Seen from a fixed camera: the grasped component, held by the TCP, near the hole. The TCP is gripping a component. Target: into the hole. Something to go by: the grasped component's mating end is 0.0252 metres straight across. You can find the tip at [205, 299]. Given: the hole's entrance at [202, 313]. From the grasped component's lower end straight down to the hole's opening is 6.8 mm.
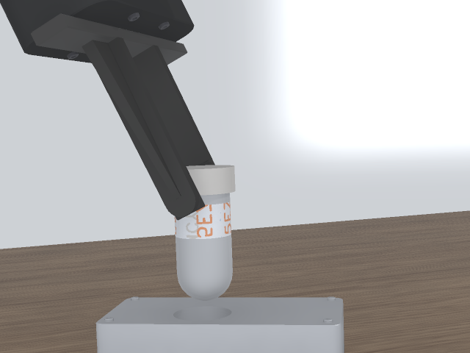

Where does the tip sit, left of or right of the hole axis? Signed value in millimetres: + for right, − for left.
1.8
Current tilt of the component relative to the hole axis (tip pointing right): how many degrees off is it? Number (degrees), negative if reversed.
0
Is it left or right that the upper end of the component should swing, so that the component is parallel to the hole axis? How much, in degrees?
0°
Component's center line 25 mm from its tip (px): [203, 244]
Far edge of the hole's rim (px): [202, 306]
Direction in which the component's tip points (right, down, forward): [0.04, 1.00, 0.07]
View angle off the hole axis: 76°
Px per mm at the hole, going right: 2.2
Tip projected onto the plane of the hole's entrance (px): [206, 314]
